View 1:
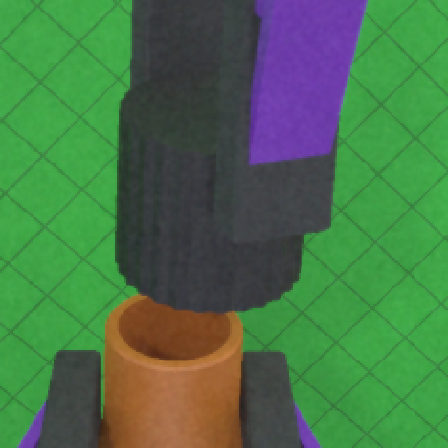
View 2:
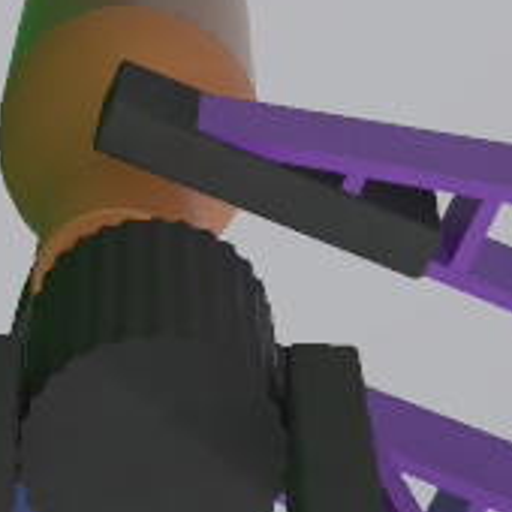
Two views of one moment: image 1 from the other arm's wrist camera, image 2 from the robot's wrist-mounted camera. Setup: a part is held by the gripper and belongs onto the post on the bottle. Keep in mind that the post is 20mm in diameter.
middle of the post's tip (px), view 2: (118, 289)
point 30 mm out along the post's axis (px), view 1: (181, 134)
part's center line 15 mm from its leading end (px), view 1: (213, 161)
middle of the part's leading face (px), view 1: (208, 258)
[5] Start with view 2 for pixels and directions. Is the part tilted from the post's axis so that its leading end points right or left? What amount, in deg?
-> 2 deg left
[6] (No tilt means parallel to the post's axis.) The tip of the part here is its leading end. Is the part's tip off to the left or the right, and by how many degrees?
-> The left, 2°
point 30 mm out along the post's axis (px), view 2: (107, 451)
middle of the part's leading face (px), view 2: (150, 326)
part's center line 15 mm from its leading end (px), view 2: (152, 410)
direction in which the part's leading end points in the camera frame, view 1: [-0.04, 0.95, 0.32]
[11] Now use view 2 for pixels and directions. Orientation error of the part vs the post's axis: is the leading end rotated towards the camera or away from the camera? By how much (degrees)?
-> 0 deg
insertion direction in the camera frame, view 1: [-0.03, 0.95, 0.30]
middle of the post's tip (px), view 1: (174, 325)
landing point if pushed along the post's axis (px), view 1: (204, 337)
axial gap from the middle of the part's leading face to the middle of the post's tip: 13 mm
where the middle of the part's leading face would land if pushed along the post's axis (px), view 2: (152, 265)
